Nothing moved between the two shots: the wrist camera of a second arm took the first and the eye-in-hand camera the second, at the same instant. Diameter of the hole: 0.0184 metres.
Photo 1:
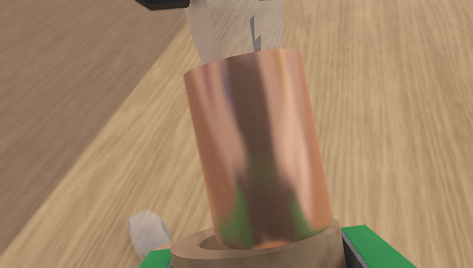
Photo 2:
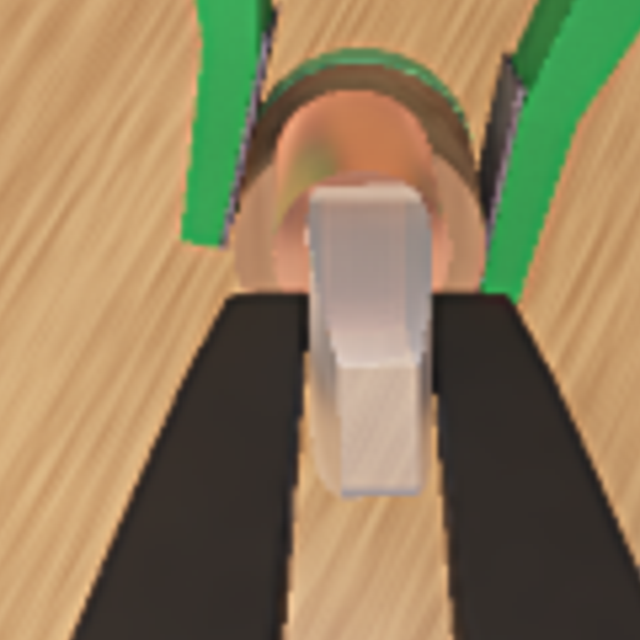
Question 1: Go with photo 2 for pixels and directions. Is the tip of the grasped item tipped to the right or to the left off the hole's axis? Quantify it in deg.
Left, 3°

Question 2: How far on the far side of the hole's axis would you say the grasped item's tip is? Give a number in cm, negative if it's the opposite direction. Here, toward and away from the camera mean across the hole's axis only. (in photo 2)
-1.1

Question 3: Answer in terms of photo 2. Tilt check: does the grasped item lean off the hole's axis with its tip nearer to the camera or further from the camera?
Further

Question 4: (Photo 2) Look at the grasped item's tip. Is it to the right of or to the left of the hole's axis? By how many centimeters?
Left, 0.1 cm
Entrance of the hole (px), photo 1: [254, 233]
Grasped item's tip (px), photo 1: [274, 230]
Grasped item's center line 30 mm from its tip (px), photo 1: [232, 16]
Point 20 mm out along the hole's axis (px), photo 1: [235, 113]
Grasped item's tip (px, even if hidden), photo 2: [352, 160]
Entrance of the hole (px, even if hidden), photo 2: [359, 249]
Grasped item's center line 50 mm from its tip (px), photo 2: [376, 402]
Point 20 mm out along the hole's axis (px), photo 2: [358, 341]
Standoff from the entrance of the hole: 0.2 cm
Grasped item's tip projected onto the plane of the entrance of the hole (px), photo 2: [352, 152]
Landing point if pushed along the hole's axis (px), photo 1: [277, 246]

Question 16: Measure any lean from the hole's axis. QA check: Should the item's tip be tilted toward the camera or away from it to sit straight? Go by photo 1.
The tip should be tilted 2° toward the camera.

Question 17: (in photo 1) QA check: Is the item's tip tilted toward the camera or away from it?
The tip is tilted 2° away from the camera.
